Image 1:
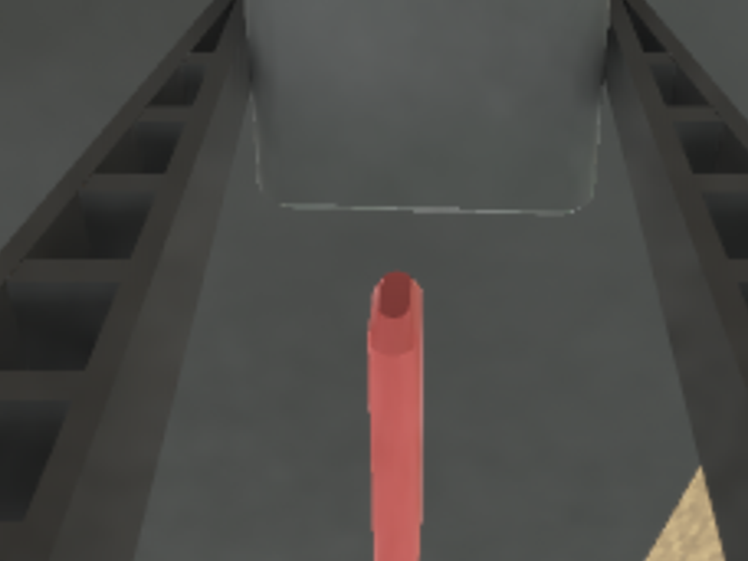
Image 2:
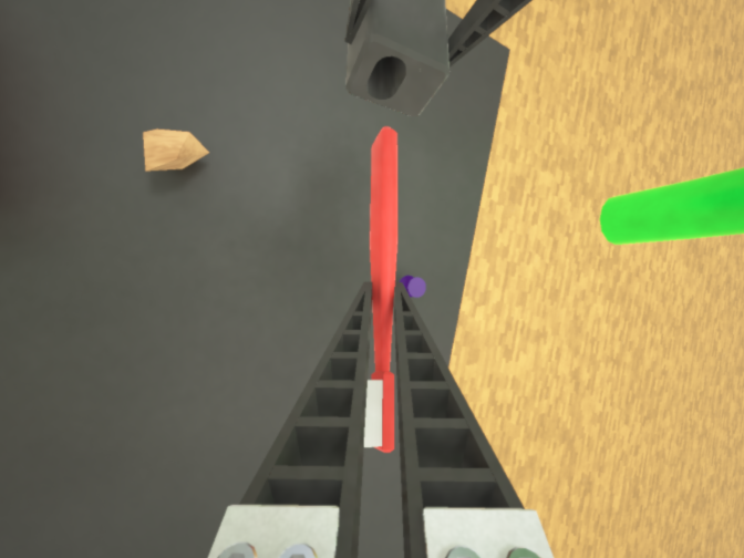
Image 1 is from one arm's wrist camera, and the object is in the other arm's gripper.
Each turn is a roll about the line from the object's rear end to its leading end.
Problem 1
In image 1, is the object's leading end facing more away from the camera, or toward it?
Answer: toward
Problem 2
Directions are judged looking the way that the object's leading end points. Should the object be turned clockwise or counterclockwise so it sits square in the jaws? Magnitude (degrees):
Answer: 24.6° counterclockwise
